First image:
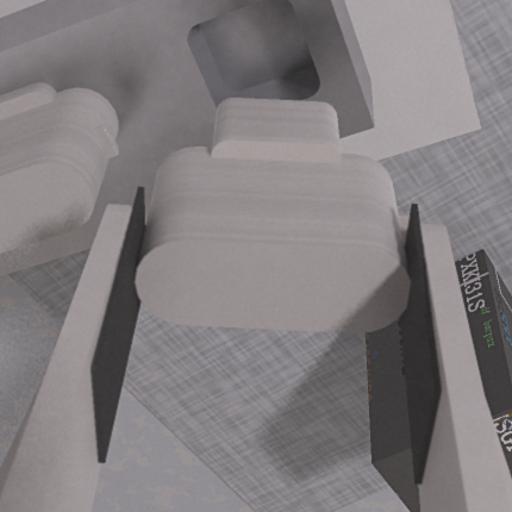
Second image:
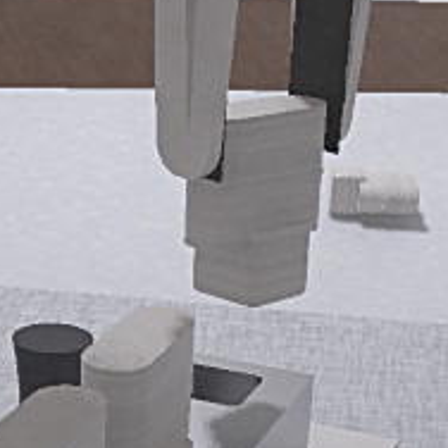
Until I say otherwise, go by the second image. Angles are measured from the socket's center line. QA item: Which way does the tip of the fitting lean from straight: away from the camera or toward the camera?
The tip leans 3.2° toward the camera.
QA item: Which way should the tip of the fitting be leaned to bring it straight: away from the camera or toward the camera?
The tip should be leaned 3.2° away from the camera.
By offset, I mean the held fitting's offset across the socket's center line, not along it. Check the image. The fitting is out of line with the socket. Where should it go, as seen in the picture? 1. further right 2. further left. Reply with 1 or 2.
2
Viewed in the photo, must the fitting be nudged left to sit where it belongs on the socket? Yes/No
Yes
